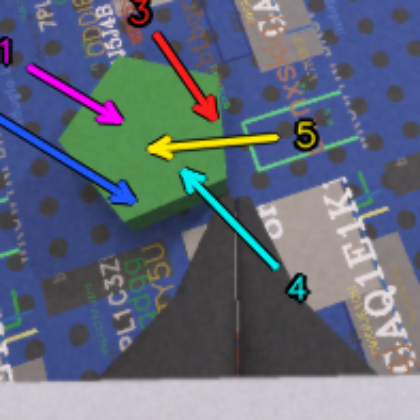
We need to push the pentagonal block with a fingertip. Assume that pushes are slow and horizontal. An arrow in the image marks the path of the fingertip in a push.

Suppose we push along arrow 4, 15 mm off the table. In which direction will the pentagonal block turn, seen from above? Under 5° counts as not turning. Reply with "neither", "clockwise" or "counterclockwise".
neither
